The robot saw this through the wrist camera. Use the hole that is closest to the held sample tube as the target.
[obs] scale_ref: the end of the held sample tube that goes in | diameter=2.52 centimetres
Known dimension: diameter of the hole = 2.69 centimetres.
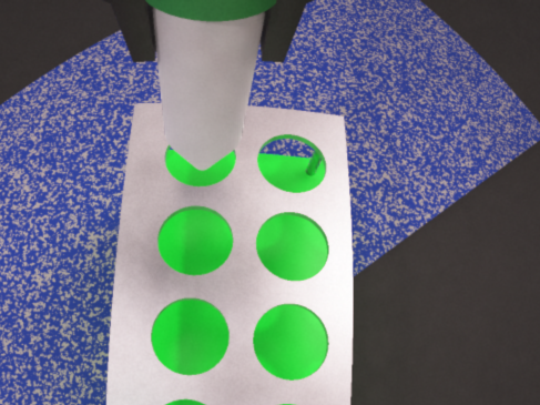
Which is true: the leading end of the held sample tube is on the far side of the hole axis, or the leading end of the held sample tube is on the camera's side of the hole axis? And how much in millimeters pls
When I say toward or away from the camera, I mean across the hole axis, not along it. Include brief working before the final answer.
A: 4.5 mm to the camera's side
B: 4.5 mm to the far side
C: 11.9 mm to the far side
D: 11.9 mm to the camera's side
Bottom at (202, 163), hole at (200, 156)
Gap along the axis ≈ 2.4 mm
Pushed straight in, it lands at (202, 166)
Its miss has a component of 9.9 px towards the camera
Scale that way ≈ 2.2 px/mm
Offset = 9.9 / 2.2 = 4.5 mm
Answer: A
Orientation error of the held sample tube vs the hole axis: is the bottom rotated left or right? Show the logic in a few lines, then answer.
Bottom at (202, 163)
50 mm back along its center line: (205, 75)
If it were straight, that would be at (199, 76)
The difference has a component of 6.1 px right
At about 3.72 px/mm, that's 6.1 / 3.72 = 1.6 mm
Its rear end leans asin(1.6 / 50) = 2° that way, so its bottom points left
Answer: Left
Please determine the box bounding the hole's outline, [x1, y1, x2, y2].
[164, 128, 235, 186]
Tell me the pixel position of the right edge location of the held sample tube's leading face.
(210, 163)
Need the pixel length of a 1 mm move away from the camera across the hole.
2.2
